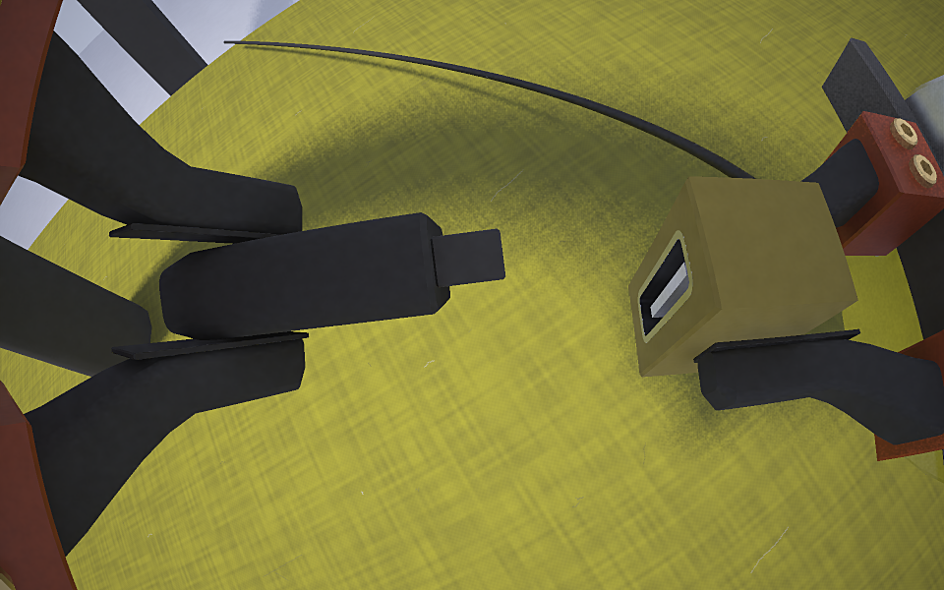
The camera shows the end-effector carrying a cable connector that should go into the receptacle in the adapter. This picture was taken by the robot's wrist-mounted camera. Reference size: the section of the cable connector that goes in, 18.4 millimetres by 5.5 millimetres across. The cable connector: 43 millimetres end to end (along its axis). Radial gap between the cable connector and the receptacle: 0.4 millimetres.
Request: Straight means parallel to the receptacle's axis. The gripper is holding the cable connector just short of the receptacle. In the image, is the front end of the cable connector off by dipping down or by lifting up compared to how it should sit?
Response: up
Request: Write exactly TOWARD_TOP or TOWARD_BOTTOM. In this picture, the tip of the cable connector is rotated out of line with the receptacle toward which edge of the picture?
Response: TOWARD_TOP
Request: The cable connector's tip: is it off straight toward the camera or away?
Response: Away, by 2°.
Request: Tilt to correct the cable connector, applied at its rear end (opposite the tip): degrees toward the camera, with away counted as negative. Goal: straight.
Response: -2°
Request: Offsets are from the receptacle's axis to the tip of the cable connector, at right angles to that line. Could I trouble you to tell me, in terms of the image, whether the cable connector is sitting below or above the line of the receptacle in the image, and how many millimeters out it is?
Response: Above, 5.6 mm
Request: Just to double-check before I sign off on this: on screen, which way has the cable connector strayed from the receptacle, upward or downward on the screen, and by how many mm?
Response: Upward, 5.6 mm
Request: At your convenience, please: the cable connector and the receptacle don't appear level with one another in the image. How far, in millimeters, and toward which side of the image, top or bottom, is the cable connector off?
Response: Toward the top, 5.6 mm
